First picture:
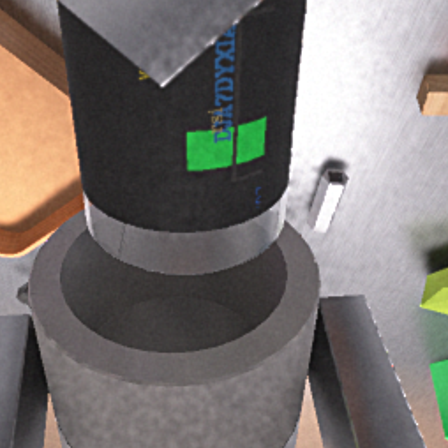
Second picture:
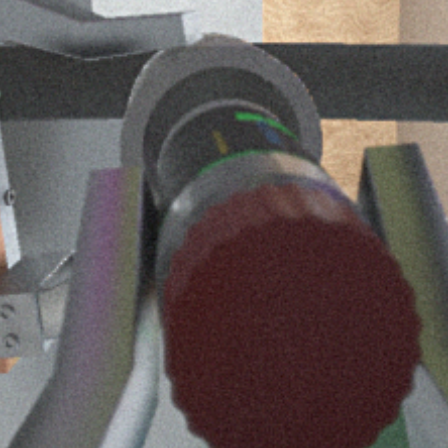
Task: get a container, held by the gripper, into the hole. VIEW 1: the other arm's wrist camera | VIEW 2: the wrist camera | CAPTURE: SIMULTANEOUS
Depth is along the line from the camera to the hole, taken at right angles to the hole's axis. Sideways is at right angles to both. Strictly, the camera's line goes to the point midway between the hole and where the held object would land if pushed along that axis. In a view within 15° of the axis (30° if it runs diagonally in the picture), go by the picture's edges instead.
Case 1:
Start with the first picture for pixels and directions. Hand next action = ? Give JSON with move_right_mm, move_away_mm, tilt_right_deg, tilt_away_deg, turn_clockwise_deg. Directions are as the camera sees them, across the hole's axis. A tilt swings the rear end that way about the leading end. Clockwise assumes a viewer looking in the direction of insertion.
{"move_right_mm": -2.3, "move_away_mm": 0.3, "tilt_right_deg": 0, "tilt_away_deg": 0, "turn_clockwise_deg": 0}
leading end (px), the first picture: [184, 217]
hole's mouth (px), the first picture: [172, 263]
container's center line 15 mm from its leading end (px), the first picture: [183, 138]
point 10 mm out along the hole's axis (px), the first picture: [171, 218]
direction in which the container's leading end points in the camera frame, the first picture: [0.04, 0.84, 0.54]
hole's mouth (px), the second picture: [223, 146]
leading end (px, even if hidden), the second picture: [227, 167]
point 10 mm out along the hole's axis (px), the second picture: [227, 157]
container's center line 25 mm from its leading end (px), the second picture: [241, 203]
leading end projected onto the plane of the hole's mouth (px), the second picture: [223, 155]
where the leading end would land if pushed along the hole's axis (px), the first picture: [185, 264]
